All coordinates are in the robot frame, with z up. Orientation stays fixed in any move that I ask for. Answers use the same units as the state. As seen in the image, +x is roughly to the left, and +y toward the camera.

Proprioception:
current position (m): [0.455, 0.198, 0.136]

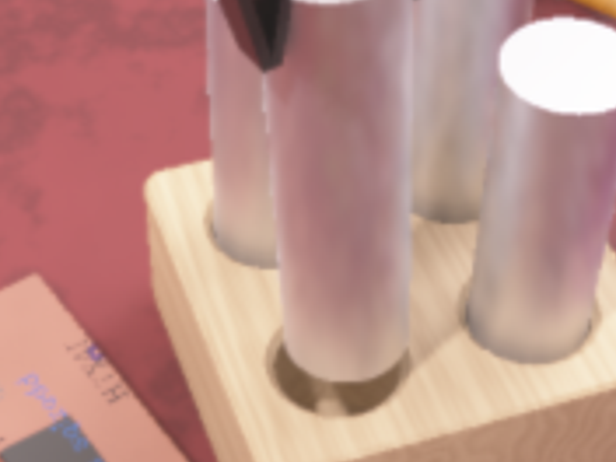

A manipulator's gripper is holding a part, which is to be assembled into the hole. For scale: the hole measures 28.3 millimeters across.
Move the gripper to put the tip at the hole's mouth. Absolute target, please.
[0.457, 0.199, 0.128]

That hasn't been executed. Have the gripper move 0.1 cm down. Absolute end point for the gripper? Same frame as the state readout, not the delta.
[0.455, 0.198, 0.135]
